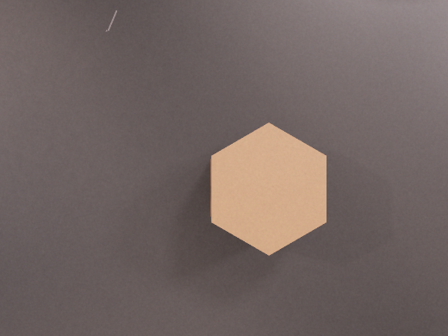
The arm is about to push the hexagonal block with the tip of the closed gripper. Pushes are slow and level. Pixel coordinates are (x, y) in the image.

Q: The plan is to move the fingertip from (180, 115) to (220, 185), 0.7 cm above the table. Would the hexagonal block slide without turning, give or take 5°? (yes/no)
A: no

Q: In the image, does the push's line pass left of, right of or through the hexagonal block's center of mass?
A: Left of it

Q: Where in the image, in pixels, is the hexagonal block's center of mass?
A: (263, 188)
